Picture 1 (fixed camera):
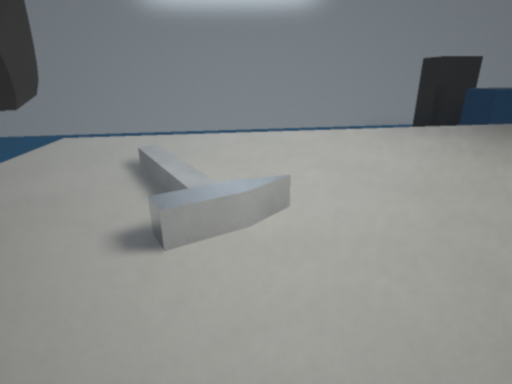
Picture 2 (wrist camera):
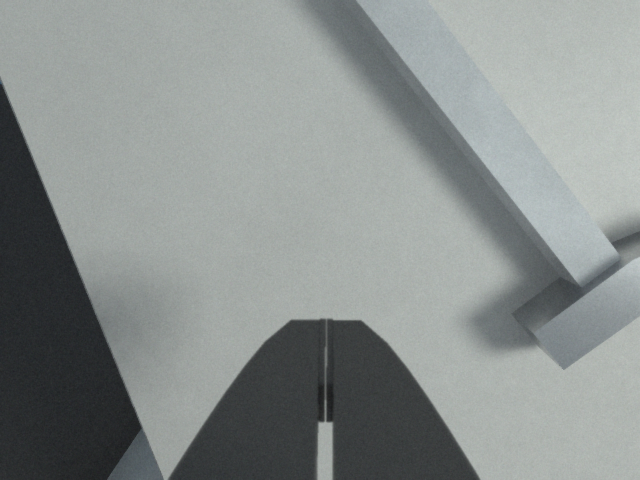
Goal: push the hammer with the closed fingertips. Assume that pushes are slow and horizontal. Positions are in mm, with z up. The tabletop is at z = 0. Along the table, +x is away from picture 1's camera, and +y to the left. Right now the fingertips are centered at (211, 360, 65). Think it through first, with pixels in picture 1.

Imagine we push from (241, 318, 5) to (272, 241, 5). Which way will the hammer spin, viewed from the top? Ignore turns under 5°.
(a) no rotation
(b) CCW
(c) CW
Center of mass: (210, 202)
Path: (127, 187) to (238, 173)
Looking along the push, its line passes 65 mm left of the center of mass.
Pushing on the left turns it clockwise.
Answer: c
